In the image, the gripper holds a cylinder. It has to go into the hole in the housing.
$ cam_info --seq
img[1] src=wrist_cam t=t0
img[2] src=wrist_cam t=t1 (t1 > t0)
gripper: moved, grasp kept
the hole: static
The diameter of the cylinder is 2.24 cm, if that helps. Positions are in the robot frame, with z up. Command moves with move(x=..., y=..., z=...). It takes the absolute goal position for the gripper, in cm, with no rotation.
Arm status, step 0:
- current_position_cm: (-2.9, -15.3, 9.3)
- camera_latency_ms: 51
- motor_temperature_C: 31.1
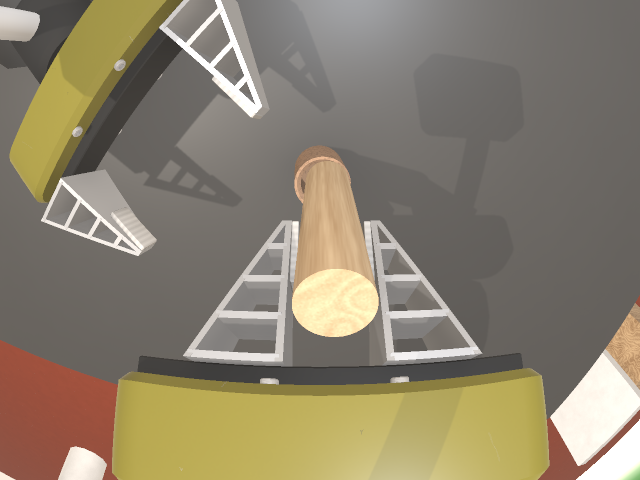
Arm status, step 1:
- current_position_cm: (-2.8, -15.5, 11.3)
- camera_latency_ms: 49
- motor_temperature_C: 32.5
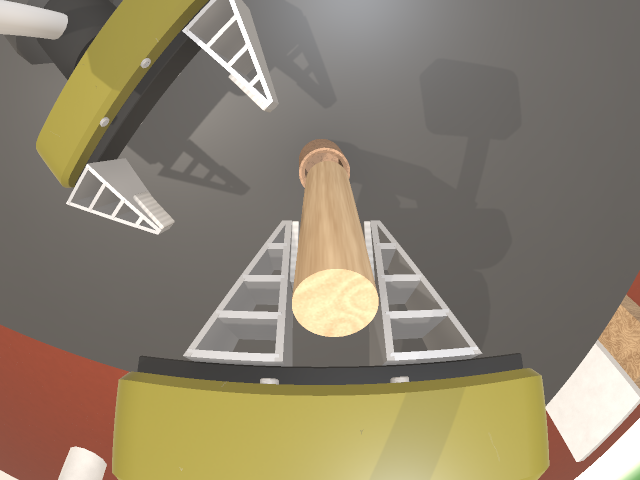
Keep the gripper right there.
move(x=-2.8, y=-15.5, z=11.3)
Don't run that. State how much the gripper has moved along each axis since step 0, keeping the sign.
(0.1, -0.2, 2.0)
